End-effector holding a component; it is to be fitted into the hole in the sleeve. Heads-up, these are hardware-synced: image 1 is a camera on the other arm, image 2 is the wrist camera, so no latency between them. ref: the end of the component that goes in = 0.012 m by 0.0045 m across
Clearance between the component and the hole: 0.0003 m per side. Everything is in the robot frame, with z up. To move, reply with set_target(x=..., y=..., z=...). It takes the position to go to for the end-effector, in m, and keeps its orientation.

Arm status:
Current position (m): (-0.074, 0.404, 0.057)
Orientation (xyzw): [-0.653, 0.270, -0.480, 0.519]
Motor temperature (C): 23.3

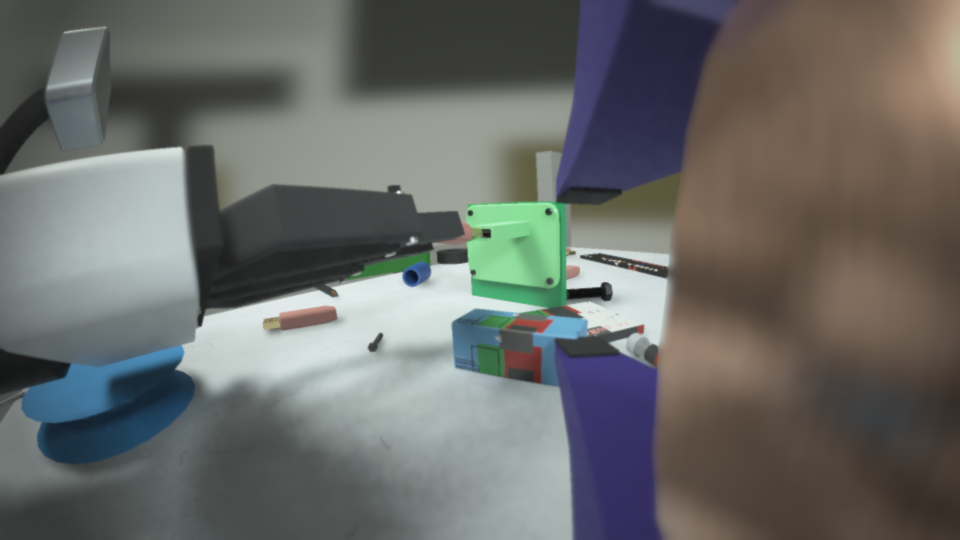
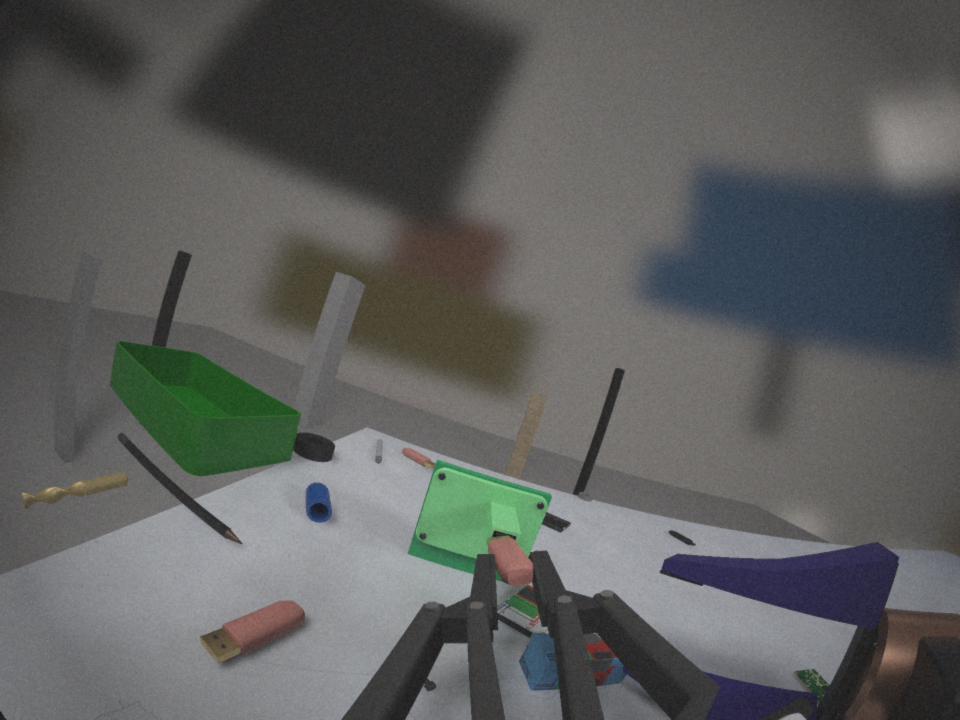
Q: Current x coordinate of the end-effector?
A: -0.074
